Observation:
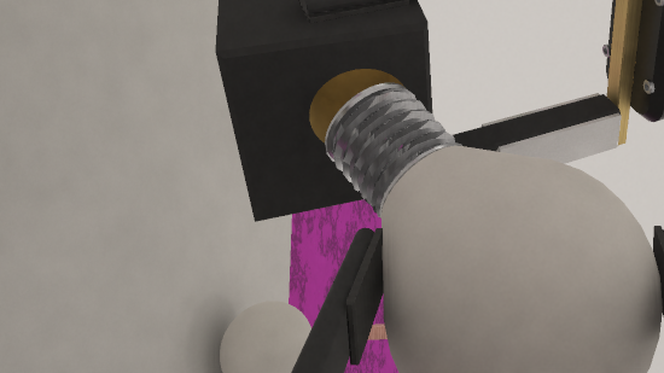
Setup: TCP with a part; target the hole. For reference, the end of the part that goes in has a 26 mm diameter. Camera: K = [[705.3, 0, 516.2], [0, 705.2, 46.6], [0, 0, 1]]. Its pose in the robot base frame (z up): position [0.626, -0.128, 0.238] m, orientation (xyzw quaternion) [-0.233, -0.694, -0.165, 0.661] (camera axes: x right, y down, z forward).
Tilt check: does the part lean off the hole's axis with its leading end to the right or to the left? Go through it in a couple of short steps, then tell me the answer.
Leading end at [367, 120]
50 mm back along its center line: [493, 262]
If it were straight, that would be at [405, 266]
The difference has a component of 90.6 px to the right
At about 4.92 px/mm, that's 90.6 / 4.92 = 18.4 mm
Its rear end leans asin(18.4 / 50) = 22° that way, so its leading end points to the left
Answer: Left

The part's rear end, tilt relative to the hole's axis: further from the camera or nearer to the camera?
Further

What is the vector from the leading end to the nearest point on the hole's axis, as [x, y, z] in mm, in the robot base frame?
[0.4, 6.4, -1.2]

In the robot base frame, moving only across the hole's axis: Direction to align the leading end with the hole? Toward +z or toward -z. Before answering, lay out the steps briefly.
Move to the right ≈ -1.1 mm, along [-0.34, 0.02, 0.94]
Move further from the camera ≈ 6.4 mm, along [0.01, 1.00, -0.02]
z: -1.1 × 0.94 + 6.4 × -0.02 = -1.2 mm
Answer: -z

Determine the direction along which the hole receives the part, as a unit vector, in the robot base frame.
[-0.94, 0.00, -0.34]

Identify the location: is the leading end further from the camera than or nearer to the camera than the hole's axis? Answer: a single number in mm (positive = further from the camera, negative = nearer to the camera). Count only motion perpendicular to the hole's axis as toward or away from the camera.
-6.4

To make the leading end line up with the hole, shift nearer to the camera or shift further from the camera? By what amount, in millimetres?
Further, 6.4 mm
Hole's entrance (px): [361, 111]
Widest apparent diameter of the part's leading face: 95 px
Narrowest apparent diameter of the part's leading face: 53 px
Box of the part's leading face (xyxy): [326, 83, 406, 157]
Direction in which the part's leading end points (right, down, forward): [-0.65, -0.56, 0.51]
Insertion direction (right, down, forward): [-0.32, -0.48, 0.82]
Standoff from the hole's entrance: 13.8 mm
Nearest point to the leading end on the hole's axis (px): [368, 141]
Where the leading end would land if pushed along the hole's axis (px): [360, 91]
